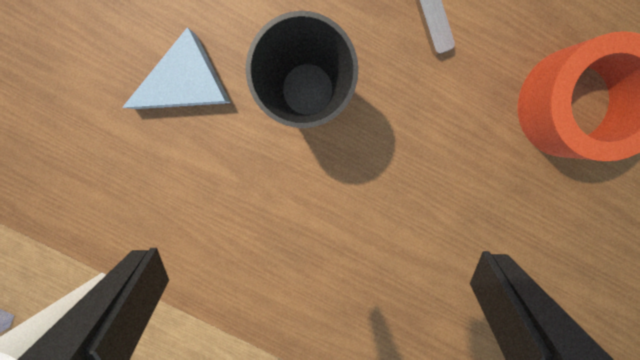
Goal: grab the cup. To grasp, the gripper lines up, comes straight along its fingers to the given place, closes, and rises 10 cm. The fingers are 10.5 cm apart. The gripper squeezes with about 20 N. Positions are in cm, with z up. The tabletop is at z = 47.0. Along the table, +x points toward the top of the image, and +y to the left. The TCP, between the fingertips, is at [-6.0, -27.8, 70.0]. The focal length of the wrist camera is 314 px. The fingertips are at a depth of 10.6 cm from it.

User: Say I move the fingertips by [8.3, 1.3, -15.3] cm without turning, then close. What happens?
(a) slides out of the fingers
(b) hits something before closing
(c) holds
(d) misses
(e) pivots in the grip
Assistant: c

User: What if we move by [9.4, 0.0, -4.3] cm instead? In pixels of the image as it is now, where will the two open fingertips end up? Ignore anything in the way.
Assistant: [198, 16] and [441, 18]

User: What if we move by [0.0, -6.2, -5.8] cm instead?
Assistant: [337, 218] and [539, 220]

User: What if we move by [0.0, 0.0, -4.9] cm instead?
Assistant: [213, 223] and [426, 225]

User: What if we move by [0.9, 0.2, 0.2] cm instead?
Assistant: [152, 240] and [474, 243]
